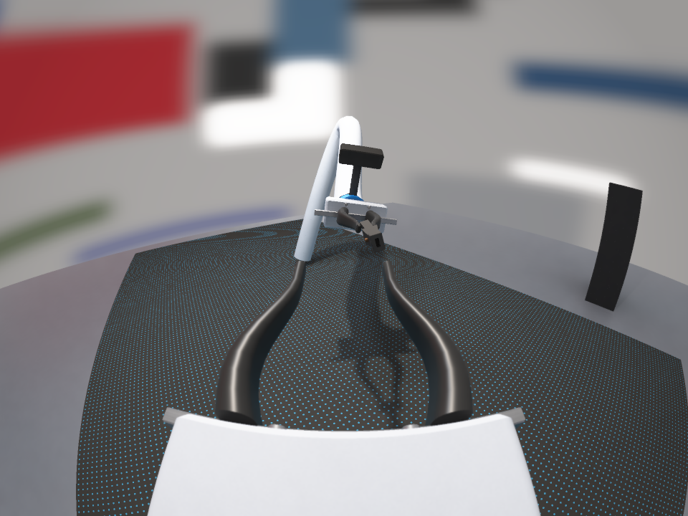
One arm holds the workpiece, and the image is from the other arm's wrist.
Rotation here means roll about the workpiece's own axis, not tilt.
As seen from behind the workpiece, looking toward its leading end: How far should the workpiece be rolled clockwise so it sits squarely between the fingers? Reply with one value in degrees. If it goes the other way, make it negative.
-24

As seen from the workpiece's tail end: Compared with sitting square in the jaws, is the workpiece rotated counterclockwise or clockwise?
Clockwise
